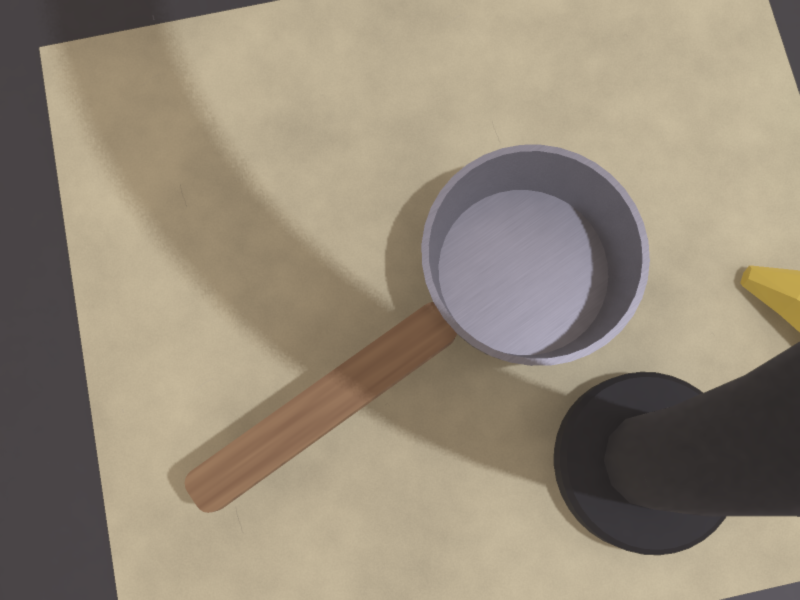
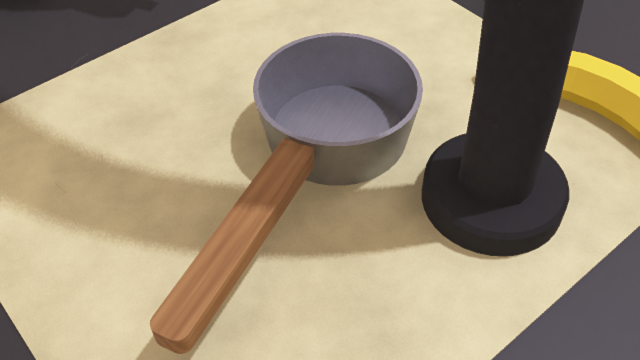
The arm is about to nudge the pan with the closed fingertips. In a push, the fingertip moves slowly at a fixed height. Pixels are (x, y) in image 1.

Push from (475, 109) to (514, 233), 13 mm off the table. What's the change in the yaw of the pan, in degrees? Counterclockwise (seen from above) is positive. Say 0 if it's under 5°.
-13
